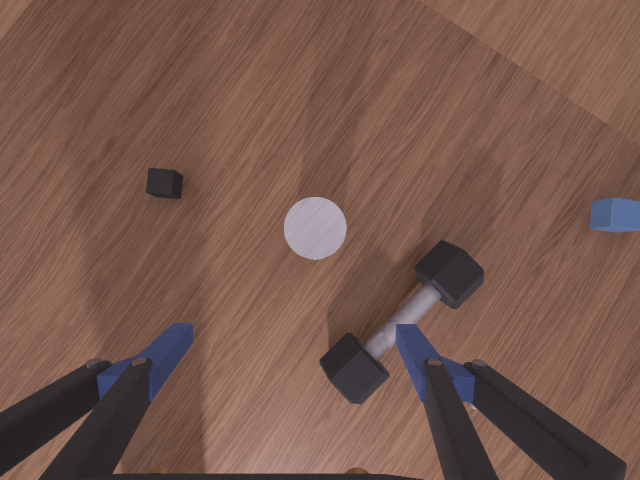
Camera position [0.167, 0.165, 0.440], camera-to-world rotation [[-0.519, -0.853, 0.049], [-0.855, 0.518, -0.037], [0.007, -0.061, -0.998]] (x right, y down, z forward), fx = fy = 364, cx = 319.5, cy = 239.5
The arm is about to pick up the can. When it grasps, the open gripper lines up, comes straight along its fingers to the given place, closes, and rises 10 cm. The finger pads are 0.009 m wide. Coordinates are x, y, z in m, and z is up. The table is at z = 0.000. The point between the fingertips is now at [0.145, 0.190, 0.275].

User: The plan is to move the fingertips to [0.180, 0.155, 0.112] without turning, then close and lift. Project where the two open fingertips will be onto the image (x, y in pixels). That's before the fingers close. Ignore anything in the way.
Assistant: [269, 243] and [369, 243]

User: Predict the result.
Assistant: It's held firmly, and lifts cleanly.

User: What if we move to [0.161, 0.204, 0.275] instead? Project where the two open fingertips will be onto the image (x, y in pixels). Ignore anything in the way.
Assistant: [147, 318] and [350, 319]

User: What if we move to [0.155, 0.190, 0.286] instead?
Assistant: [173, 317] and [388, 318]

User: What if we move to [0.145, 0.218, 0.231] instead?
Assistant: [177, 343] and [336, 344]
